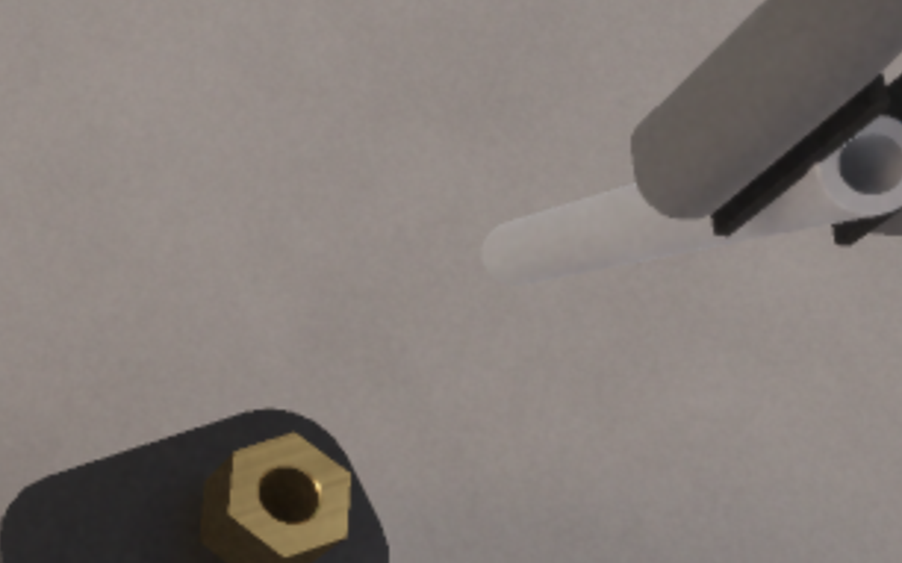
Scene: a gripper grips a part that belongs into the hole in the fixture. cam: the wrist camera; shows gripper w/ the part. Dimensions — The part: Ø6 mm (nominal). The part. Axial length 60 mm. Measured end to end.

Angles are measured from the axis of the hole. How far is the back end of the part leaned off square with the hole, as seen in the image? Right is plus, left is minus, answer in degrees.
-8°
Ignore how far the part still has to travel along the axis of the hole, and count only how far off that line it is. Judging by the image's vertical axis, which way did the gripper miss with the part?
Up
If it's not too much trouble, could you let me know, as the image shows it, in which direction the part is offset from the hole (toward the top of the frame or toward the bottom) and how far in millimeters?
Toward the top of the frame, 14 mm
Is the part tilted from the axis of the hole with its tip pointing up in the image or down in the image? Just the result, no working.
Up
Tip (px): [516, 253]
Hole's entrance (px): [289, 494]
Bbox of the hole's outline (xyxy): [260, 466, 319, 522]
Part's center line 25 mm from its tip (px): [628, 225]
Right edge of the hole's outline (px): [319, 493]
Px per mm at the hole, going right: 9.5
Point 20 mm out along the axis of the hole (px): [361, 431]
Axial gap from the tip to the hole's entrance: 30 mm
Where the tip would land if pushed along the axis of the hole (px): [388, 371]
